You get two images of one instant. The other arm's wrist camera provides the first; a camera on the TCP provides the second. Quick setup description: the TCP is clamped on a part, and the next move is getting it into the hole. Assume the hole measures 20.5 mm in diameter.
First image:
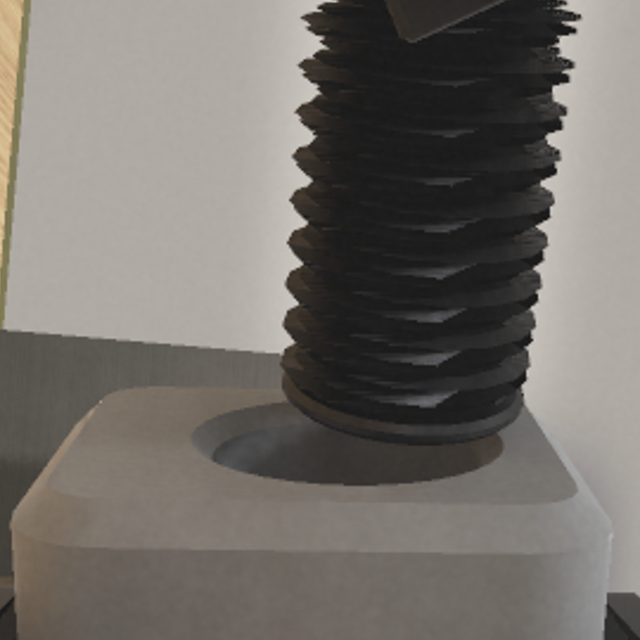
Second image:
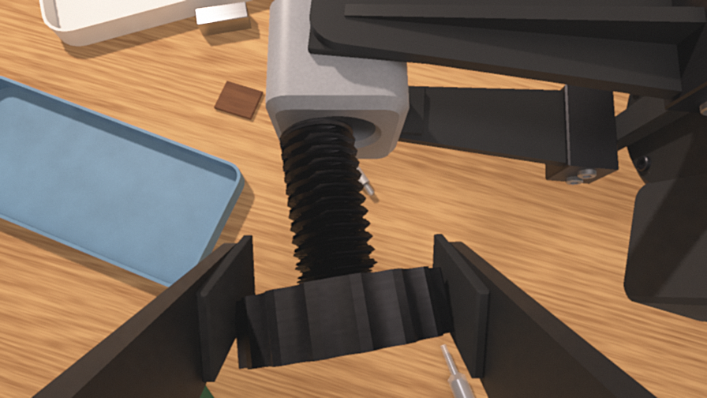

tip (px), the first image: (401, 397)
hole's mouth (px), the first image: (347, 437)
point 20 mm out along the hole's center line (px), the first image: (354, 167)
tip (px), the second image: (316, 134)
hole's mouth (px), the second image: (338, 134)
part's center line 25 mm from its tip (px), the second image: (330, 227)
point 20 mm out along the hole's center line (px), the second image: (338, 206)
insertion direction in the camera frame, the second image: [-0.01, -0.97, 0.24]
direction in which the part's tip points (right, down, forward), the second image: [-0.16, -0.95, 0.28]
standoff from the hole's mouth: 1.8 mm
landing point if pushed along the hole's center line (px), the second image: (316, 128)
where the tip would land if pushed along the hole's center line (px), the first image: (400, 419)
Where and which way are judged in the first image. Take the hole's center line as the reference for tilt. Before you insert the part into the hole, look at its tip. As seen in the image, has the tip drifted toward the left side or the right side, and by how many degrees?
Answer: The left side, 3 degrees
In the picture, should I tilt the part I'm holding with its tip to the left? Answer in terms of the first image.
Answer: No
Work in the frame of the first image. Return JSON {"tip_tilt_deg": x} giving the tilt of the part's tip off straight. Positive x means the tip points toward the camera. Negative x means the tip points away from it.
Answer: {"tip_tilt_deg": -9}
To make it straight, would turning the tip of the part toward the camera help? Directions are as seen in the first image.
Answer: Yes
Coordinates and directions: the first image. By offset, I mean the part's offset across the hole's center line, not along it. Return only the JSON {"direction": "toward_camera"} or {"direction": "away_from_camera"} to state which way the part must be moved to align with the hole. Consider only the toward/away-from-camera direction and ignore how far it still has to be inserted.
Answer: {"direction": "toward_camera"}
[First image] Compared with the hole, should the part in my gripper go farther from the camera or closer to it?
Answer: It should go closer to the camera.
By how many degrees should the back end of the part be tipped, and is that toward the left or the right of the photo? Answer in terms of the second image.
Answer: 9°, toward the left.
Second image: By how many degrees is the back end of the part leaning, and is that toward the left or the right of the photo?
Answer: 9°, toward the right.
